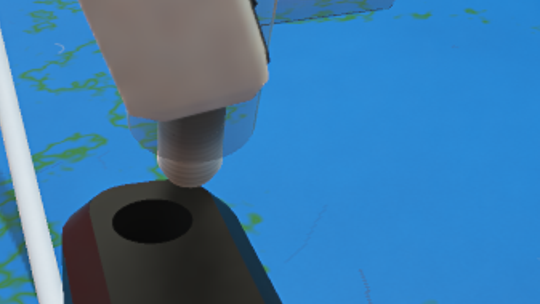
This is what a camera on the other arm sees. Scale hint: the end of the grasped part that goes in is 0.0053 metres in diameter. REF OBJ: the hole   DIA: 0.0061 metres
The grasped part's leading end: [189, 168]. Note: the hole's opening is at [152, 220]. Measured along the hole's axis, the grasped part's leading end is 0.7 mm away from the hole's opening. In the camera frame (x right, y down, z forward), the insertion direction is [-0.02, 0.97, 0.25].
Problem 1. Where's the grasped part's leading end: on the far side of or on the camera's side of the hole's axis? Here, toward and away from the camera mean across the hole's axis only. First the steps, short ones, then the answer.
Leading end at [189, 168], hole at [152, 220]
Gap along the axis ≈ 0.7 mm
Pushed straight in, it lands at [189, 176]
Its miss has a component of 43.7 px away from the camera
Scale that way ≈ 6.69 px/mm
Offset = 43.7 / 6.69 = 6.5 mm
=> far side
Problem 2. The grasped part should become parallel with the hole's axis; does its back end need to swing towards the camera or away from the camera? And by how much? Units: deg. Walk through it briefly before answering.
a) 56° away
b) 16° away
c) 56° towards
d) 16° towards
If it were straight, the grasped part would be seen about 61° from end-on
It's seen about 45° from end-on
Its back end leans 61 - 45 = 16° towards the camera, so its leading end points away from the camera
=> b
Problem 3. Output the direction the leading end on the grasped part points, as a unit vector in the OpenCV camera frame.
[-0.06, 0.86, 0.51]
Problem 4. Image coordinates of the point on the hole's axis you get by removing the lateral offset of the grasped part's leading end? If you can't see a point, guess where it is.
[152, 212]
